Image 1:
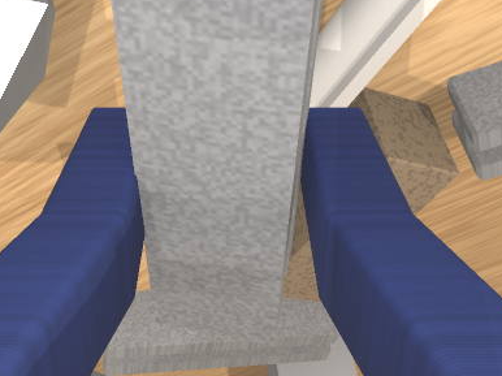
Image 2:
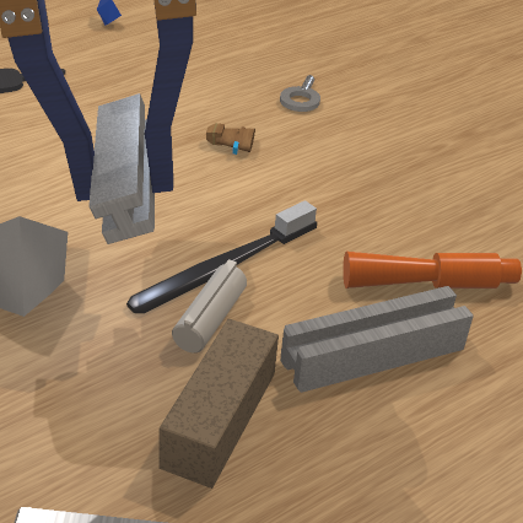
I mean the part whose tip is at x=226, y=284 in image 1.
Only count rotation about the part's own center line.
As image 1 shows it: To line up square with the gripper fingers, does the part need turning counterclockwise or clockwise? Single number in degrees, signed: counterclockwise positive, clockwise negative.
12

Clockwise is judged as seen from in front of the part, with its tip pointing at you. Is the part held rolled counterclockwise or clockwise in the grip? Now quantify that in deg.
Counterclockwise, 12°

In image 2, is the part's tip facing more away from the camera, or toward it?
Toward

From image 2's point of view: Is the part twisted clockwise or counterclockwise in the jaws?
Counterclockwise

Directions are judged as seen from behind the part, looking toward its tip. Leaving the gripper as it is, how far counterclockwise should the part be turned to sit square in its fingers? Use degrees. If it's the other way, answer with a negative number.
12
